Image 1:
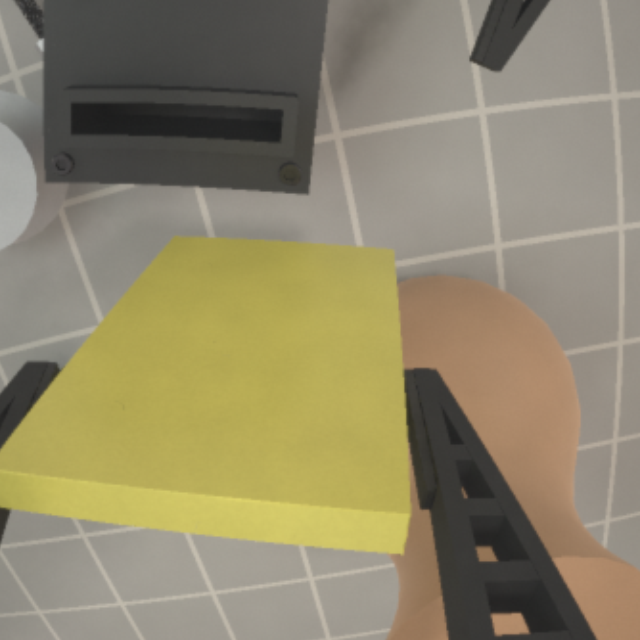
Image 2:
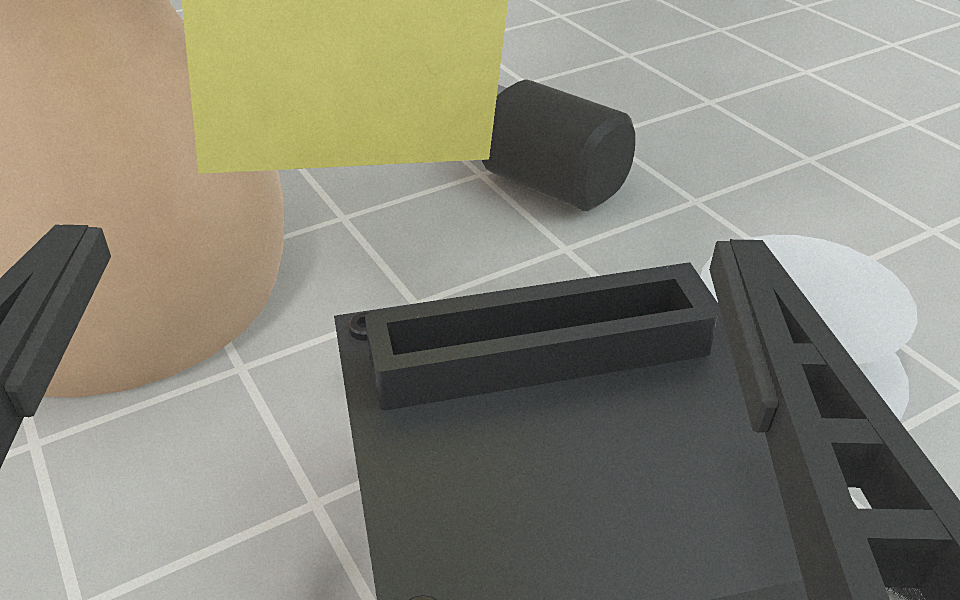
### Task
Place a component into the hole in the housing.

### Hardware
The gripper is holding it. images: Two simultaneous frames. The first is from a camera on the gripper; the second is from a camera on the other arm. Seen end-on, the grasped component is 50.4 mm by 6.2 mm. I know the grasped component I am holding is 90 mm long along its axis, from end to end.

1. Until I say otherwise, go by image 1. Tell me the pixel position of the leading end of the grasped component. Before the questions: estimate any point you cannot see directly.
(282, 253)
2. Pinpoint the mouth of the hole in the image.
(174, 120)
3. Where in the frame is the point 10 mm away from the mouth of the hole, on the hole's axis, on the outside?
(167, 126)
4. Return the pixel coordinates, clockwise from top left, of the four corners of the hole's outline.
(70, 102), (283, 109), (280, 143), (71, 134)
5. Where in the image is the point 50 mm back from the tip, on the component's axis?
(244, 352)
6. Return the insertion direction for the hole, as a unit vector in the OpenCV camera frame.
[0.01, -0.55, 0.84]
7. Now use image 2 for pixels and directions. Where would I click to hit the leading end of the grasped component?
(347, 158)
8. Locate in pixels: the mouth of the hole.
(541, 315)
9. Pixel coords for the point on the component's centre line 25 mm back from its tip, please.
(349, 19)
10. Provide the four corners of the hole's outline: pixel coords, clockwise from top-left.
(386, 322), (675, 278), (693, 307), (393, 355)
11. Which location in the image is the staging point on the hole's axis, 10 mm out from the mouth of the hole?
(542, 269)
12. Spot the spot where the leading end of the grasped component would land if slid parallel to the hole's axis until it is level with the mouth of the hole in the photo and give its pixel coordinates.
(358, 252)
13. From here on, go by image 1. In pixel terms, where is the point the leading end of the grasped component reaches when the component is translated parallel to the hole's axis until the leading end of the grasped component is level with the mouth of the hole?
(282, 227)
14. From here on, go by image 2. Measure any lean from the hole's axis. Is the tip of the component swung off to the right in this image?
No.
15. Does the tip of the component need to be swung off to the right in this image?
Yes.
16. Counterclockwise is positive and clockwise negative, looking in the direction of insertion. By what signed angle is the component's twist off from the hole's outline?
+3°
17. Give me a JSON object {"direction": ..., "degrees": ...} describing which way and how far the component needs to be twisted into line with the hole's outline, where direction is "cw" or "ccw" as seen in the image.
{"direction": "cw", "degrees": 3}
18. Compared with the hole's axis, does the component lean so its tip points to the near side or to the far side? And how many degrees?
near side, 1 degree
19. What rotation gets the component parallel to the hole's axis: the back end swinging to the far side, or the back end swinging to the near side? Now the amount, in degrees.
near side, 1 degree
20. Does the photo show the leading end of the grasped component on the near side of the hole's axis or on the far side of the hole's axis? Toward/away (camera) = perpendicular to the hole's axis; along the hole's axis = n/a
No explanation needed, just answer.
far side
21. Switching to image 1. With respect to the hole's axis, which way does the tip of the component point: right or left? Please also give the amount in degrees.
right, 7 degrees
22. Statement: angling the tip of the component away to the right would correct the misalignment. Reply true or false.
false
